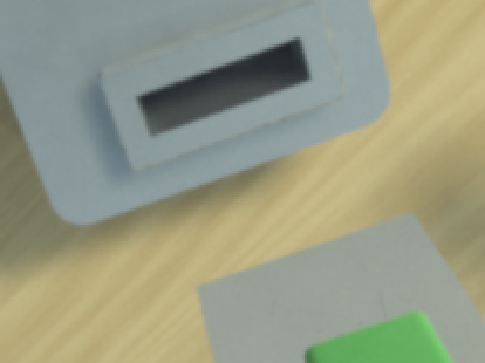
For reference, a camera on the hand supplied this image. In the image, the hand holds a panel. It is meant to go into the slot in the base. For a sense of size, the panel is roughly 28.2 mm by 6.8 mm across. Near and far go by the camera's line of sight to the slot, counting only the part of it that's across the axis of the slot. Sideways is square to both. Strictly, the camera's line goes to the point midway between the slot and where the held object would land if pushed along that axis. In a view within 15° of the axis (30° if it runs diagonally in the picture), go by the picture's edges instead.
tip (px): (309, 272)
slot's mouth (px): (223, 88)
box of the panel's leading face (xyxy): [195, 211, 424, 331]
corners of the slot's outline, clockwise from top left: (135, 97), (299, 37), (311, 80), (149, 138)
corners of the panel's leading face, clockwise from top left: (195, 285), (412, 211), (424, 260), (211, 331)
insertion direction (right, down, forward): [-0.06, -0.53, 0.85]
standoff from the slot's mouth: 72 mm
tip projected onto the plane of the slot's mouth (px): (241, 113)
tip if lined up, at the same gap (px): (285, 241)
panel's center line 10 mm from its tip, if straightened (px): (323, 304)

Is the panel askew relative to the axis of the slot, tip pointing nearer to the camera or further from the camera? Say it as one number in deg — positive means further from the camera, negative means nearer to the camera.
+0.1

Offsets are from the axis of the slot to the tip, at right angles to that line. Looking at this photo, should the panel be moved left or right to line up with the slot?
It should be moved left.

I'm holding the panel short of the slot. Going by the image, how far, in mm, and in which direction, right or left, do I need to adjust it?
1 mm, left

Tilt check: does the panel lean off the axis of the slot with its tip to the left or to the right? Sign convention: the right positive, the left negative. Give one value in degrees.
0.0

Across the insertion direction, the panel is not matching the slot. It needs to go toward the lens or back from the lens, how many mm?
Toward the lens, 5 mm.

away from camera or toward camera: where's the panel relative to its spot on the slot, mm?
away from camera, 5 mm
